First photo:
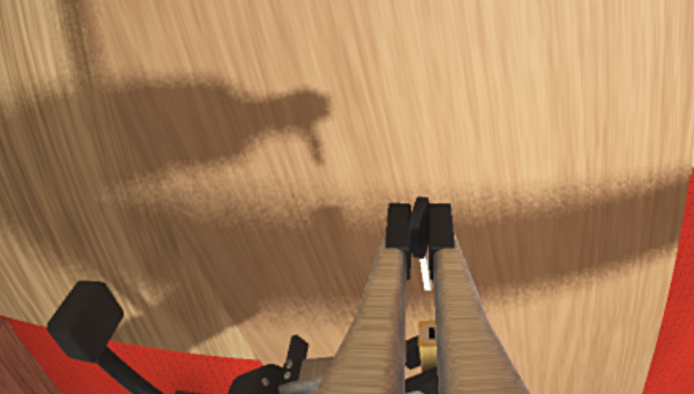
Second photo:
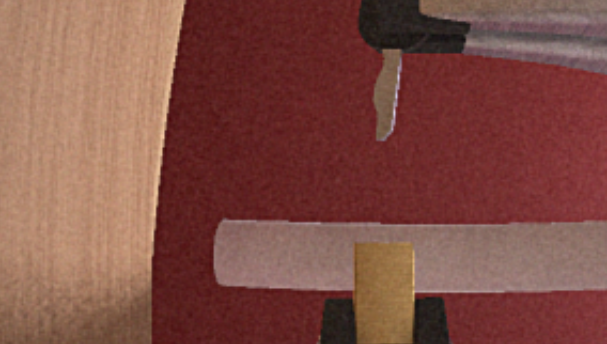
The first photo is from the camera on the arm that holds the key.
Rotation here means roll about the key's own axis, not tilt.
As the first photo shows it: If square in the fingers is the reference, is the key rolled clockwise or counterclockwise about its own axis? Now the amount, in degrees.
Clockwise, 11°
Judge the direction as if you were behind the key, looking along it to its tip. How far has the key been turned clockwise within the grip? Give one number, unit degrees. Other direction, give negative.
11
